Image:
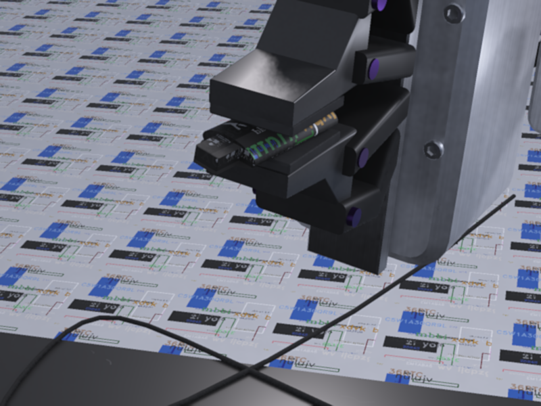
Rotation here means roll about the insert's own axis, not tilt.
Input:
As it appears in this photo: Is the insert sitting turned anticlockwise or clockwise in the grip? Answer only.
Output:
Clockwise
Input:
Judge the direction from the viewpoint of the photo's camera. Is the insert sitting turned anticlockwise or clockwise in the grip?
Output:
Clockwise
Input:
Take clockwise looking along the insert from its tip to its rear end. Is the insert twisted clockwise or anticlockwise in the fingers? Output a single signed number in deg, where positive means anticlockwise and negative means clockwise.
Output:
-9
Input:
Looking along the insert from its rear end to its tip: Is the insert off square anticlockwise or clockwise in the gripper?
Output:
Anticlockwise
